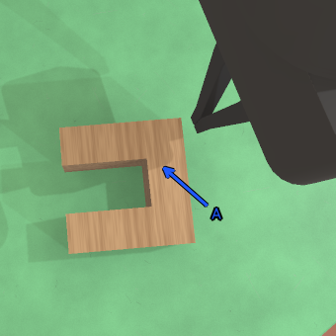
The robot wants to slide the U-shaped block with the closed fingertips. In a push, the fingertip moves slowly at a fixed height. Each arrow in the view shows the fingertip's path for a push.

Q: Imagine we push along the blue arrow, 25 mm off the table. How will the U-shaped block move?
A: It slides, and turns counterclockwise by about 15° (seen from above).
